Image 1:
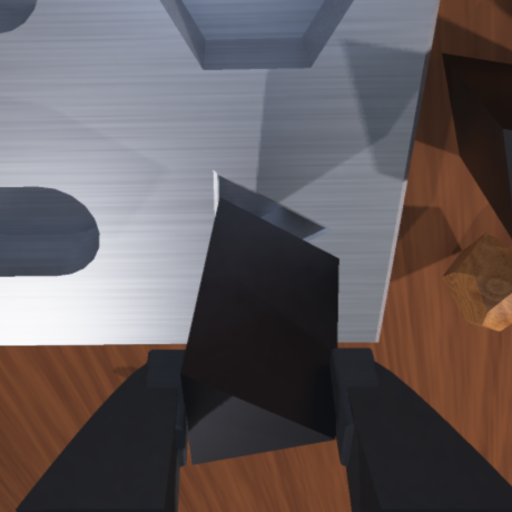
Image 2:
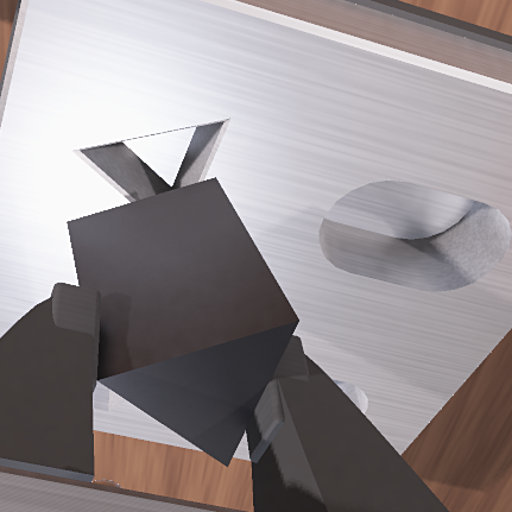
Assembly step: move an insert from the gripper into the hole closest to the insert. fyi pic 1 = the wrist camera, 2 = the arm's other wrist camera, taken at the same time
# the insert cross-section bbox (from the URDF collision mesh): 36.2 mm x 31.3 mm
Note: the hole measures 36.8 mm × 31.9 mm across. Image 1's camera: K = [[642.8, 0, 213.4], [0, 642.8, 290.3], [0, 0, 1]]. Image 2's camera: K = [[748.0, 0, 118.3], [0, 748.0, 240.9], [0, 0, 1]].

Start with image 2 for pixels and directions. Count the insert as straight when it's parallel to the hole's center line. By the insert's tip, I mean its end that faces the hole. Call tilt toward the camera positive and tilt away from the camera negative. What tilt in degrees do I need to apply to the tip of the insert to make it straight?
+6°

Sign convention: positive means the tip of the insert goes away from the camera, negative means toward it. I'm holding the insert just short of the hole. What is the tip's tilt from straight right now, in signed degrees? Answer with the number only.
6

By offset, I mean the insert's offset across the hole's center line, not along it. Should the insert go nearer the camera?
Yes

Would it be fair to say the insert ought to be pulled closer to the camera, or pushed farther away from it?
pulled

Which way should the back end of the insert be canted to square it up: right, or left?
It should be canted left.

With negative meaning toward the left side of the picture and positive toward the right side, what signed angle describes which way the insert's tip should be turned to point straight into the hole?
+10°

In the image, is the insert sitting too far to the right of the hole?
No

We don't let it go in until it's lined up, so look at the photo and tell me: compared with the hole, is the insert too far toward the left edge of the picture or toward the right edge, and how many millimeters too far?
Toward the left edge, 2.7 mm
